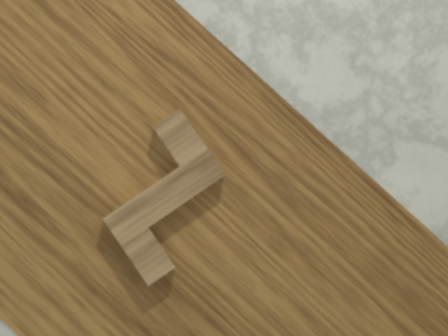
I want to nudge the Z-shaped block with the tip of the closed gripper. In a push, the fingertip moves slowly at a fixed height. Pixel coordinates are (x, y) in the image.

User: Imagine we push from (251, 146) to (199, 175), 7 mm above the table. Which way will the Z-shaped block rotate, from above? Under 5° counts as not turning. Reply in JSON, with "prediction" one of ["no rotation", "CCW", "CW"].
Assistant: {"prediction": "no rotation"}
